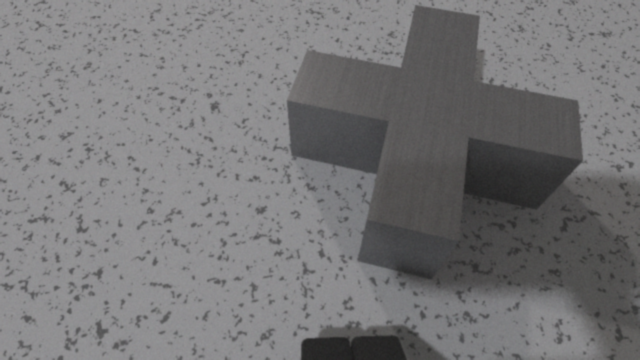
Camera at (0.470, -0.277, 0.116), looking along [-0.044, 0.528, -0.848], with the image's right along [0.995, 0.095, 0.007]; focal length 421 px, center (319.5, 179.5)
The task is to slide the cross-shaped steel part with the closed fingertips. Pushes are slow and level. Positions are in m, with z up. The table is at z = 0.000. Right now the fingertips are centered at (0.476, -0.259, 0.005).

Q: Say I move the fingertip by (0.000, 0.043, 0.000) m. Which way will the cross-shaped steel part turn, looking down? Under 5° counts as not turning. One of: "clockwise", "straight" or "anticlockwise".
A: clockwise
